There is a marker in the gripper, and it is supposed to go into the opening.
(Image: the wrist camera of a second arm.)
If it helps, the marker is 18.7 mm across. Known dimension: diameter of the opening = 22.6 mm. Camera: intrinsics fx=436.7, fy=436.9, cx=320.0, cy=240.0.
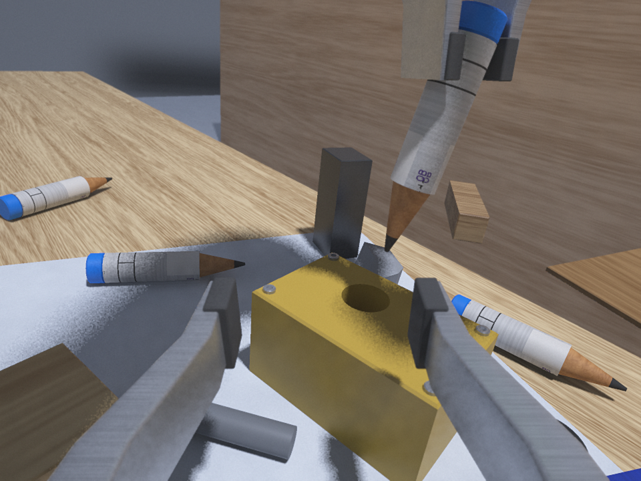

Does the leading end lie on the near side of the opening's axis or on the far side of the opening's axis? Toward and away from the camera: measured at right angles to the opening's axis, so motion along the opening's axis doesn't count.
Near side
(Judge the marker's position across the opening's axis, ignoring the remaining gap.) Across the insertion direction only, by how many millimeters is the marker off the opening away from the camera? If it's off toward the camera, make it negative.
-5.2 mm
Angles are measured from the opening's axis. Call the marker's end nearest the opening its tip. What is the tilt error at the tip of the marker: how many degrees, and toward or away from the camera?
10° toward the camera
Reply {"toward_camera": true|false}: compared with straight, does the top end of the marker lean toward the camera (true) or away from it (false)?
{"toward_camera": false}
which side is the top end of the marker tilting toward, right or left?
right
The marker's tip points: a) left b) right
a
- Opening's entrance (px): (365, 297)
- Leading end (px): (386, 251)
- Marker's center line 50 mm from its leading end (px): (432, 135)
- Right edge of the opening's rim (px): (390, 302)
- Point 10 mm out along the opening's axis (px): (368, 279)
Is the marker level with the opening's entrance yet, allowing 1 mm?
No
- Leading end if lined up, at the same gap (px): (375, 243)
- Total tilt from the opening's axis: 14 deg
